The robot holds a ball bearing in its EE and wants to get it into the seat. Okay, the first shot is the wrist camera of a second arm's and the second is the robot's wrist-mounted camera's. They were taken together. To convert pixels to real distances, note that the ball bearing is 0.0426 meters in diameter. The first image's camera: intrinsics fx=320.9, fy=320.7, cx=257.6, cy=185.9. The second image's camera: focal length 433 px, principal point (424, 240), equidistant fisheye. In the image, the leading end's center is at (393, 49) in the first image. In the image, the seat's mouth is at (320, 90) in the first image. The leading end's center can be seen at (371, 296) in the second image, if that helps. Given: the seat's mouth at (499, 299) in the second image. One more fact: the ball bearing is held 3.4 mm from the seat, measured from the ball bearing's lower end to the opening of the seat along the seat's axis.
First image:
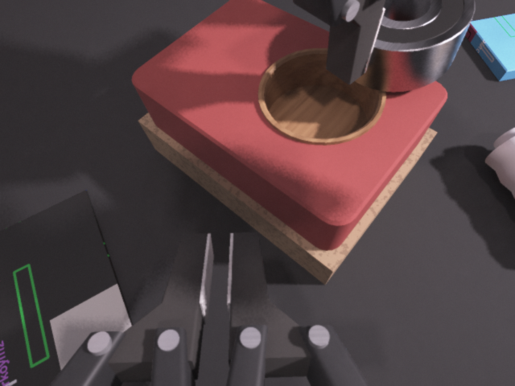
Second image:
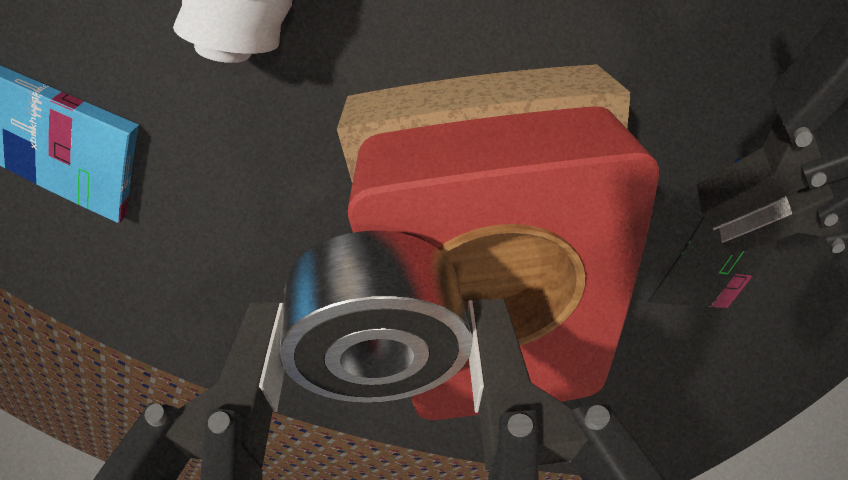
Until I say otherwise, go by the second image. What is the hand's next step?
Tilt the ball bearing's back end 6° to the left and 3° toward the viewer, pivoting on its leading end. Shift the ball bearing 32 mm to the right and 9 mm away from the viewer. Then guide it straight in.

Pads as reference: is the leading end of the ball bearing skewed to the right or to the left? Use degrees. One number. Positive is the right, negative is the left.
-7
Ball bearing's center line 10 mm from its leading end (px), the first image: (398, 26)
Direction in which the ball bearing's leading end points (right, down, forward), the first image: [0.18, 0.43, 0.88]
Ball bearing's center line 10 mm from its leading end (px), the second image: (374, 329)
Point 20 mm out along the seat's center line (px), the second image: (512, 361)
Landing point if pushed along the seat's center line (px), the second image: (372, 286)
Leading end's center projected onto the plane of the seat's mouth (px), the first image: (390, 56)

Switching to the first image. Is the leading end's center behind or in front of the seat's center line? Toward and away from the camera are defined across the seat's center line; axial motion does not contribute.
Behind

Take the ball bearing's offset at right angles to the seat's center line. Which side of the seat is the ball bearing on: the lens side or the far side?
the far side

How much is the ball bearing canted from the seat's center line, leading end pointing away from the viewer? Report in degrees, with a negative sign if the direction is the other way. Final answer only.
4

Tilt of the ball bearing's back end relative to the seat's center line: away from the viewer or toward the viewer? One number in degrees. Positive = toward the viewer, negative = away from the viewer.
4
